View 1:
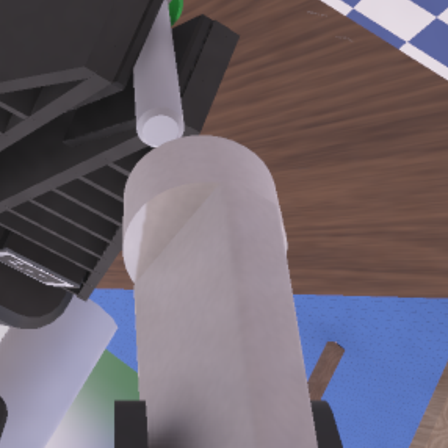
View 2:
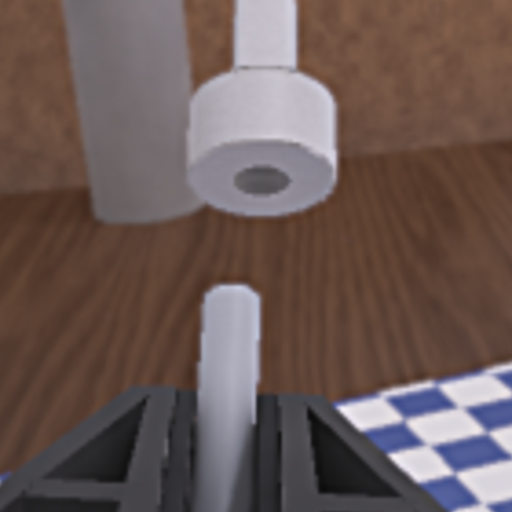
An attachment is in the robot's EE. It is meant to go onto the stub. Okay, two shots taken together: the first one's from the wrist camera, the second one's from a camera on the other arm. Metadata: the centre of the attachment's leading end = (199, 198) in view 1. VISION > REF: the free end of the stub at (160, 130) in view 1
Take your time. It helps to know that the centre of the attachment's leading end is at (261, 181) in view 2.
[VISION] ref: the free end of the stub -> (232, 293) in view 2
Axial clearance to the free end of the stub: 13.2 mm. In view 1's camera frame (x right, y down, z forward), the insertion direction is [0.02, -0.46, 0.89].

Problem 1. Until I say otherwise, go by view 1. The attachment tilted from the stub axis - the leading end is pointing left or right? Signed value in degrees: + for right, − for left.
1
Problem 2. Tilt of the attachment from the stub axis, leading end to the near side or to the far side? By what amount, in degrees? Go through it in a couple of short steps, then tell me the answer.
If it were straight, the attachment would be seen about 36° from end-on
It's seen about 34° from end-on
Its rear end leans 36 - 34 = 2° to the near side, so its leading end points to the far side
Final answer: far side, 2°
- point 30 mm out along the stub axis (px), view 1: (179, 324)
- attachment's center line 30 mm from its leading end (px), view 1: (224, 444)
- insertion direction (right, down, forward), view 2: [-0.05, 0.92, -0.40]
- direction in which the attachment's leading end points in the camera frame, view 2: [-0.02, 0.92, -0.40]
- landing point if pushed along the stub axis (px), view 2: (256, 304)
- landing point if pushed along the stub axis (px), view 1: (189, 126)
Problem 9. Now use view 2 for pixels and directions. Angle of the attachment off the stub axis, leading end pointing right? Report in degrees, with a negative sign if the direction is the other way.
2
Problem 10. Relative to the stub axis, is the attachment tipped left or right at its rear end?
left
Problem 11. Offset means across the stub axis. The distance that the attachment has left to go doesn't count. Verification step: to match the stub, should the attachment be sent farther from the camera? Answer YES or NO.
NO
